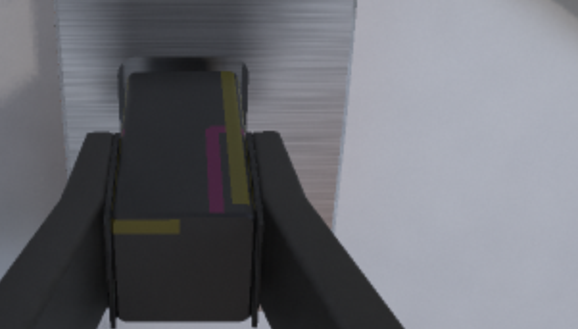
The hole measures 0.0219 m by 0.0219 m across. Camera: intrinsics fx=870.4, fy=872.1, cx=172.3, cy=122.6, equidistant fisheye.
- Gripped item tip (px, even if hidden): x=183, y=119
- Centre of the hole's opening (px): x=183, y=114
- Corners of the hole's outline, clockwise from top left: x=116, y=57, x=249, y=56, x=245, y=168, x=121, y=169
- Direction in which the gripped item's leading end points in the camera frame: [0.01, -0.49, 0.87]
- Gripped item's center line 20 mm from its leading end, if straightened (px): x=183, y=184
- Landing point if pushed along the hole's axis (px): x=183, y=115
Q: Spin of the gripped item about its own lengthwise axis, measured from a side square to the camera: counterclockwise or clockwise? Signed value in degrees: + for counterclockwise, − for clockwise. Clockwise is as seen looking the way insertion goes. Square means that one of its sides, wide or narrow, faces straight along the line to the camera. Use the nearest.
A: 0
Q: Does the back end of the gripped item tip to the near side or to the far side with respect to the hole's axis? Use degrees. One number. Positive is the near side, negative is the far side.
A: 0
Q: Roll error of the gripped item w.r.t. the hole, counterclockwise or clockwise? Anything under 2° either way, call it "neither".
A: neither
